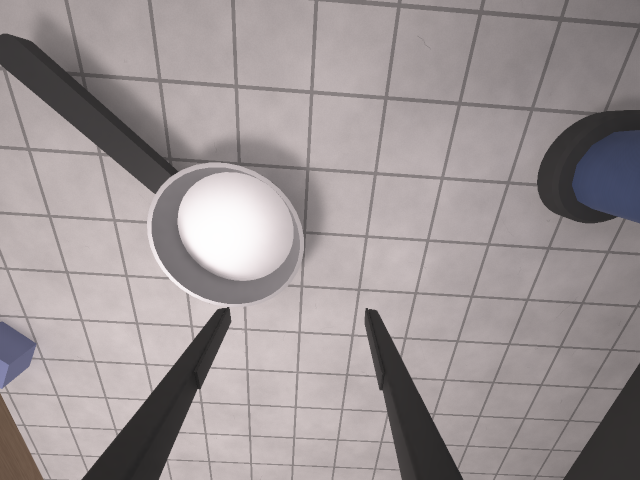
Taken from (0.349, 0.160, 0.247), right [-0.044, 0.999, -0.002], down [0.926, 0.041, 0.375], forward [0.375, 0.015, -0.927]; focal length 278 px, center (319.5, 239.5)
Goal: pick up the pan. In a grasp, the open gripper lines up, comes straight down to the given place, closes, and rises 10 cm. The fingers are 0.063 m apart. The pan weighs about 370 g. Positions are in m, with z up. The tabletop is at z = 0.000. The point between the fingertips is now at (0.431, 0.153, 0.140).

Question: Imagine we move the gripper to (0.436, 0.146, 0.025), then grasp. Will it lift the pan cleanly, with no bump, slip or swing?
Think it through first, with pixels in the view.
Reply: Open fingertips: (262, 235) and (335, 235)
Their height above the table: 0.025 m
Way in: clear.
The fingers overlap it by 0.008 m from their tips.
Width at the pads: 0.005 m
Once gripped, the pads press on it about 10° from head-on.
Weight: about 370 g
Center of mass: (222, 223), 0.071 m horizontally from the middle of where it's gripped
That's more twist than the pads can resist.
Answer: No
